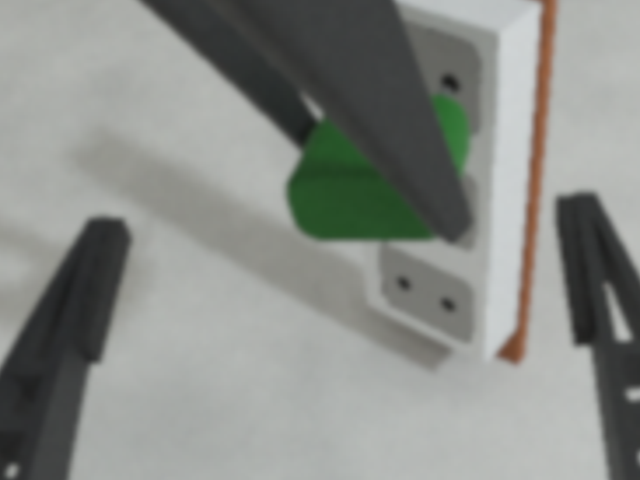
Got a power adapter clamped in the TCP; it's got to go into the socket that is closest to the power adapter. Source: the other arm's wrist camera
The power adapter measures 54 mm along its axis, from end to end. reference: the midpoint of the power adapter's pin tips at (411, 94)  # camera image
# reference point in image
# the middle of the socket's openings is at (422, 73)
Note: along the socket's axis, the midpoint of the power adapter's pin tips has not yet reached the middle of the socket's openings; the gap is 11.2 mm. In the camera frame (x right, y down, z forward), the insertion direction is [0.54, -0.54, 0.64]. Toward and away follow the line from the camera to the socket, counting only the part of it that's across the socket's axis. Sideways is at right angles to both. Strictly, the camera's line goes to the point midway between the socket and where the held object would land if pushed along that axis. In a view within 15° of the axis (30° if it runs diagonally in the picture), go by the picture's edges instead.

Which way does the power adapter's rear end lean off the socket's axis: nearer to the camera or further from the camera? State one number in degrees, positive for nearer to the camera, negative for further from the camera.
+19
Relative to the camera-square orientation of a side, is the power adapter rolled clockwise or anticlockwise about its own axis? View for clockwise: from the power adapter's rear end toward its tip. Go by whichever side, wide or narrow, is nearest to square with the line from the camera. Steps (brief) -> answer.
Across its tip, its midline runs from (371, 96) to (452, 92)
Square to the camera, that would run from (372, 78) to (450, 110)
So it's rolled about 29° anticlockwise
Answer: Anticlockwise
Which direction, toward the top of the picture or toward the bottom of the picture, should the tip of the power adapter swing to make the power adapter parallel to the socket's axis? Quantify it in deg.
15° down
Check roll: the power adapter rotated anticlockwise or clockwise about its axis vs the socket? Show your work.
Across its tip, its midline runs from (371, 96) to (452, 92)
Matched to the socket, that would run from (370, 90) to (452, 99)
So it's rolled about 10° anticlockwise
Answer: Anticlockwise
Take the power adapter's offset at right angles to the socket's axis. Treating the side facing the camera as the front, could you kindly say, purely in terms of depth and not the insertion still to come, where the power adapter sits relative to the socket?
In front of it
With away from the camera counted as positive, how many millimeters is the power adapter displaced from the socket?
-3.1 mm
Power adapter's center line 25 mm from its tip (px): (391, 142)
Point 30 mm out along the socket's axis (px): (358, 123)
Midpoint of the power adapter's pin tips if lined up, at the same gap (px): (399, 91)
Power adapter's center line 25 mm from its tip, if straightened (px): (356, 138)
